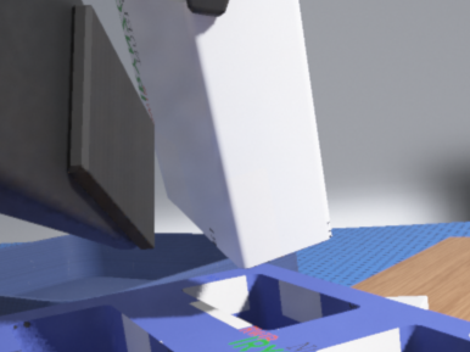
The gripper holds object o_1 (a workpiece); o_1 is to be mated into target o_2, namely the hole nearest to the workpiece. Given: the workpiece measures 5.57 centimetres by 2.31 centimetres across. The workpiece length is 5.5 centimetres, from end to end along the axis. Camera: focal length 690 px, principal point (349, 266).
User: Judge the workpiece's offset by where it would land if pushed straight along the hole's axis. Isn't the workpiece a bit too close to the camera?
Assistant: No
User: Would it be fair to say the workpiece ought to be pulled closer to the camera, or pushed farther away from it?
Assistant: pulled
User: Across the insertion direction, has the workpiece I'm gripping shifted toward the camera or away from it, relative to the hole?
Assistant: It has shifted away from the camera.
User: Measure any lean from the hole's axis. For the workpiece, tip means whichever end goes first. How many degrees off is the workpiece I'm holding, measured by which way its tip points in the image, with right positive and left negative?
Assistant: 4°
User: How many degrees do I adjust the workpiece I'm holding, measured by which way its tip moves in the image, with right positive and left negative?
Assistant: -4°
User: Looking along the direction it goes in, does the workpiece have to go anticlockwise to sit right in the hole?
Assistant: Yes
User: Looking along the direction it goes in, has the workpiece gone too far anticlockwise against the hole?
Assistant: No
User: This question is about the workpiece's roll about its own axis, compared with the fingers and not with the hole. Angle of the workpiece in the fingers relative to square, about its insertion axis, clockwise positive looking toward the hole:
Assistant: -12°
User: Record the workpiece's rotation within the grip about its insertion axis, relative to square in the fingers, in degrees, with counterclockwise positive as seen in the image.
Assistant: +12°
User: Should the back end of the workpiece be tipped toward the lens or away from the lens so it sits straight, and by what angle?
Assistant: Away from the lens, 17°
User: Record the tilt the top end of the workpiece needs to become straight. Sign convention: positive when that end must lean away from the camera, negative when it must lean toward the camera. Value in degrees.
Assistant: 17°
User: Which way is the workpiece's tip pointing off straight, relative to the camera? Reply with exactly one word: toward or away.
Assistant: away
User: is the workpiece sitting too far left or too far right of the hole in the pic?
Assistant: too far left
